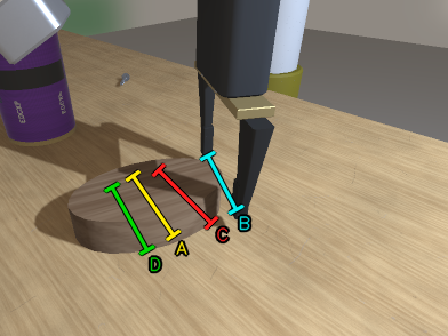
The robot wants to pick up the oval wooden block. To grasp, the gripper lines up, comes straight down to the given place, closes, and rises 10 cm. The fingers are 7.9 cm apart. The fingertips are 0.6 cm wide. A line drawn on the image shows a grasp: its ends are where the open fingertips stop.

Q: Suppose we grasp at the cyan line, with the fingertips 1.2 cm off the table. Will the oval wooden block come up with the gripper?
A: No.
